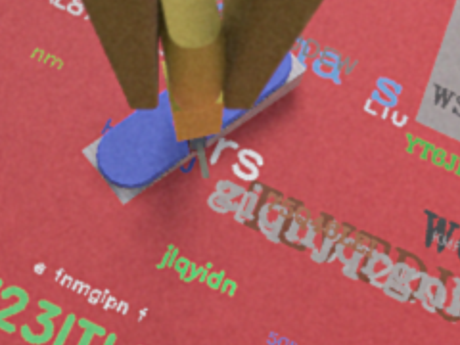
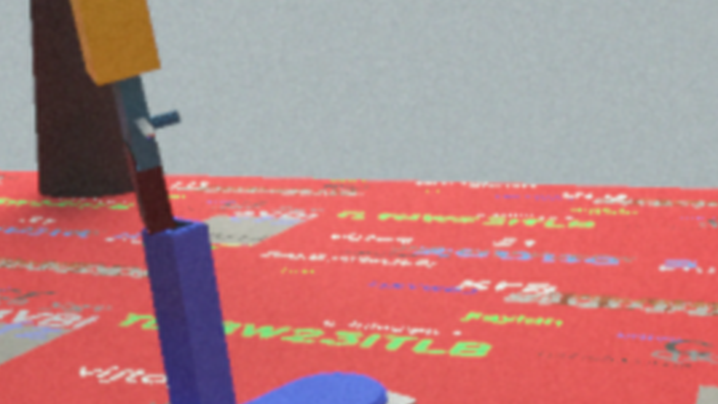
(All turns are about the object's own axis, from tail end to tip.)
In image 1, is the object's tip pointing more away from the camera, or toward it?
Away
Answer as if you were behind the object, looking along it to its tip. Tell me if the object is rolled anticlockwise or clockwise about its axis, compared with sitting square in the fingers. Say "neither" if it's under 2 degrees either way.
Anticlockwise
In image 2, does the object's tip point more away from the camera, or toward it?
Away
